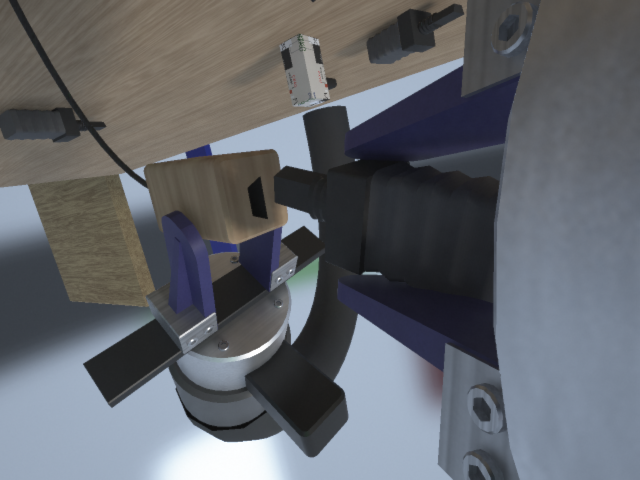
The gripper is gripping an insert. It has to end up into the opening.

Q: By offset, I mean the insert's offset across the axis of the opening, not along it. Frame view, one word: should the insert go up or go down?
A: down
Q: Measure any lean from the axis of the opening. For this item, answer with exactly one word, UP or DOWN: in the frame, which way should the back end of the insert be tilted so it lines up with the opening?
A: UP
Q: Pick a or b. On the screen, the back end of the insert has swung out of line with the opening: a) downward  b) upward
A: a
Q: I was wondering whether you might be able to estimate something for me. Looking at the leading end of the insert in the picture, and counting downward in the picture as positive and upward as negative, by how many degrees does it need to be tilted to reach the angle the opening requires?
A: +12°
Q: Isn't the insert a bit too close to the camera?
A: No
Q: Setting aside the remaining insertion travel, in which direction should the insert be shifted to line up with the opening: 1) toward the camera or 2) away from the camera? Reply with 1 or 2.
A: 1
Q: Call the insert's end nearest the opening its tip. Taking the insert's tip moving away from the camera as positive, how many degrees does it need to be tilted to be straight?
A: 3°
